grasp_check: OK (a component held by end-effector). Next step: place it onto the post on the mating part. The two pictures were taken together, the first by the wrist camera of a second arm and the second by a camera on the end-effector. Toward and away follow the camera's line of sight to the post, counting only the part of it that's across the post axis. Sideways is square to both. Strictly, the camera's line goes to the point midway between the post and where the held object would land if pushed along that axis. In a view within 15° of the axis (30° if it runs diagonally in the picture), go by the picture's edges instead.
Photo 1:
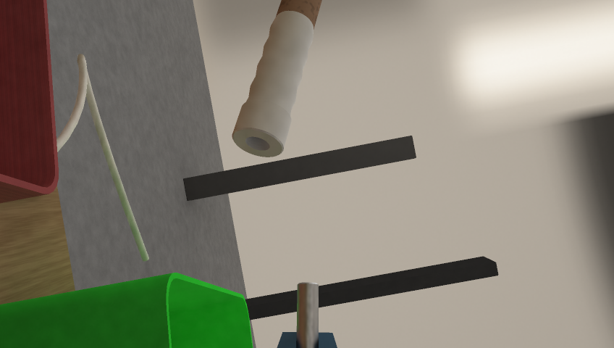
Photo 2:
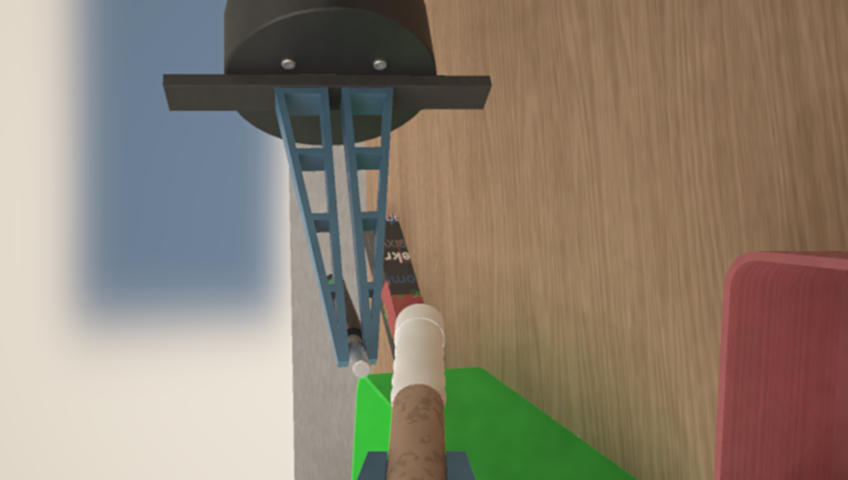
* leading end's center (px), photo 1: [257, 143]
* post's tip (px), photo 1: [308, 283]
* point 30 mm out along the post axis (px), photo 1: [309, 172]
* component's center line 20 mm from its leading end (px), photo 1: [278, 77]
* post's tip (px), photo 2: [362, 369]
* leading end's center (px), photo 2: [420, 325]
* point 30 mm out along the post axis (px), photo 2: [375, 409]
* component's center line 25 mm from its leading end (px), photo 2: [418, 375]
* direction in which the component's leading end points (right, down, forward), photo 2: [0.00, -0.33, 0.94]
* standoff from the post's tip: 29.7 mm
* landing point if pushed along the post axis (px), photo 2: [400, 296]
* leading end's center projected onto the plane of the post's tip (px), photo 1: [251, 271]

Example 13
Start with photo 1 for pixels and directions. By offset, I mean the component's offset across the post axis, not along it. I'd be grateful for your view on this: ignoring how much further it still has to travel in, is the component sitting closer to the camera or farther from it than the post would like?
closer

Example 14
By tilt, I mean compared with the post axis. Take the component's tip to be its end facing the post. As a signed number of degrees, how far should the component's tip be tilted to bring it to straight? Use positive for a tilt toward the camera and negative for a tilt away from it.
-9°

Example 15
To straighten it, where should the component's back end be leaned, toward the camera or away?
It should be leaned toward the camera.

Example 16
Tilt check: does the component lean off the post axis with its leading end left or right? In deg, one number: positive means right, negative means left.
-12

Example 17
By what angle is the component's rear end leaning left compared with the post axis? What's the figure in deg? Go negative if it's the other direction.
-12
